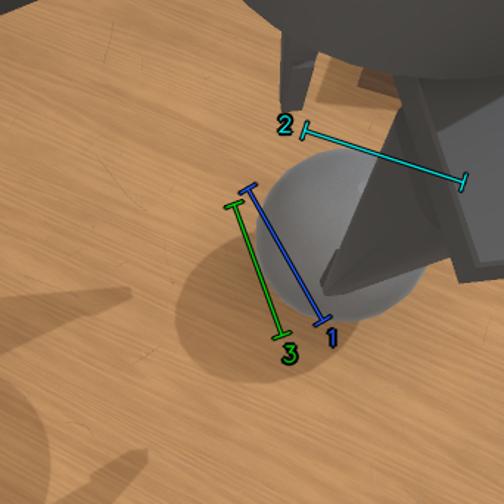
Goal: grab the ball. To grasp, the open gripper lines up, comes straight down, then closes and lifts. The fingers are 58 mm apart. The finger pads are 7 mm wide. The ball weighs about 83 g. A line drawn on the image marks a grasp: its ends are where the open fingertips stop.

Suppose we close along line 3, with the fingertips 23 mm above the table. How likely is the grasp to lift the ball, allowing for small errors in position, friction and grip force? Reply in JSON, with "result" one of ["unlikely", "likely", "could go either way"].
{"result": "unlikely"}
